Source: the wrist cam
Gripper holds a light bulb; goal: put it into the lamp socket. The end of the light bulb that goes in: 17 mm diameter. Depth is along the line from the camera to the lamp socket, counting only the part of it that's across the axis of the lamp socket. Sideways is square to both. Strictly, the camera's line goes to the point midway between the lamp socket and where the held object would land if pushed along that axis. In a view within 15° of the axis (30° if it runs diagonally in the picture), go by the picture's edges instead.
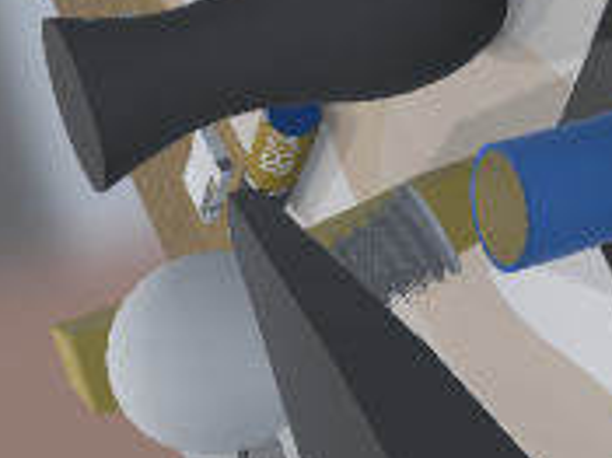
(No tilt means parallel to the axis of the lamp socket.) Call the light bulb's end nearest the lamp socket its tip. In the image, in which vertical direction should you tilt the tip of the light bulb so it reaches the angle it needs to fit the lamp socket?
Down
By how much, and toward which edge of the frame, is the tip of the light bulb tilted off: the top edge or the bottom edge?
21° toward the top edge
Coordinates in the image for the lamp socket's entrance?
(499, 208)
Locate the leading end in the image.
(434, 226)
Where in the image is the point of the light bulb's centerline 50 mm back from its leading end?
(132, 392)
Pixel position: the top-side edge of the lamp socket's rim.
(488, 151)
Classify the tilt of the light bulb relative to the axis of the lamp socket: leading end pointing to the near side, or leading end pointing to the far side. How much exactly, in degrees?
near side, 15°
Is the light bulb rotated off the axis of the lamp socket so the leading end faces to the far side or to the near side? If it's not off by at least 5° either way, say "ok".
near side
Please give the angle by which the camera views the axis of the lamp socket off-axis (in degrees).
65°
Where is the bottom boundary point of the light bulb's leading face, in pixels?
(460, 268)
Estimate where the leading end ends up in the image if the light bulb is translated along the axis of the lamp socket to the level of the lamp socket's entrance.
(500, 209)
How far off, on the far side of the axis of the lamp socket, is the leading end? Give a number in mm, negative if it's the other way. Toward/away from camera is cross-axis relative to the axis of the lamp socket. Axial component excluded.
-0.2
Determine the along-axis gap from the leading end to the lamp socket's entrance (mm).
10.8 mm
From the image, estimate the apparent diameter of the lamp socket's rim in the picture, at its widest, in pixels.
115 px
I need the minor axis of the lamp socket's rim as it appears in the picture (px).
50 px
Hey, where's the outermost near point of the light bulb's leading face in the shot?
(443, 229)
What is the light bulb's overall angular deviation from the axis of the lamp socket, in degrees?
26°
